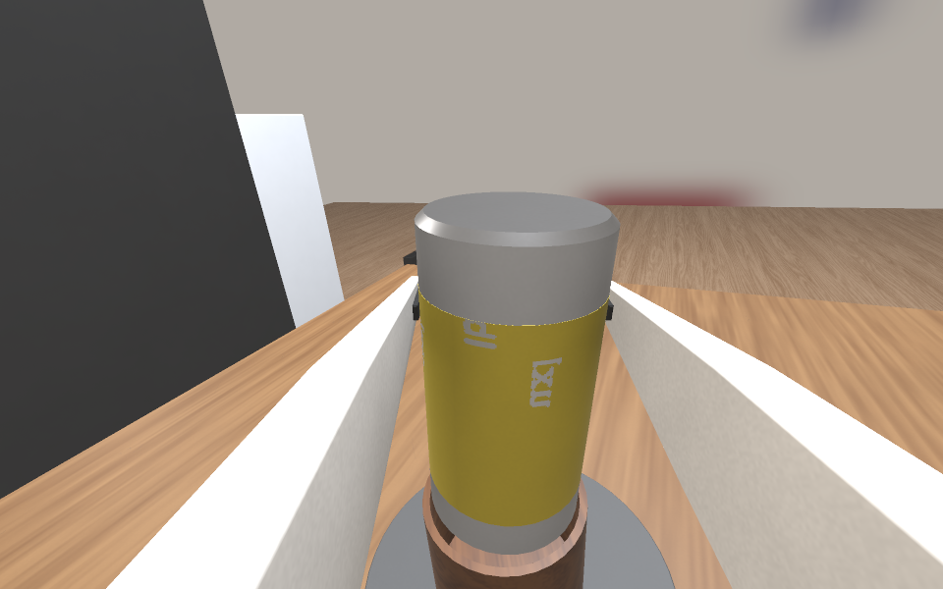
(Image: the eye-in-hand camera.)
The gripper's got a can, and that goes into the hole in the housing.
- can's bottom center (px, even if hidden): (503, 486)
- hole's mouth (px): (503, 491)
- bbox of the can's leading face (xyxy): [438, 438, 569, 551]
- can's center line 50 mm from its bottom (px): (509, 351)
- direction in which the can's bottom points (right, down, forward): [0.00, 0.91, 0.41]
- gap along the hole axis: 1.7 mm
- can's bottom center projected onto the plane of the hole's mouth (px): (503, 490)
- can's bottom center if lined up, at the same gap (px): (503, 487)
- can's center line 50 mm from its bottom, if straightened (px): (494, 349)
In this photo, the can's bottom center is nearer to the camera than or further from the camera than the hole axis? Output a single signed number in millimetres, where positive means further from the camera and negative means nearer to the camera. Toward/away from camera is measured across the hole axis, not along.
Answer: 0.3
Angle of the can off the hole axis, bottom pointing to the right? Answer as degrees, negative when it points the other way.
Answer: -4
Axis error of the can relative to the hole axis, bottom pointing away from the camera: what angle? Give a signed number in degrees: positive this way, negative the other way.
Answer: 1
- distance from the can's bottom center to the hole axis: 0.3 mm
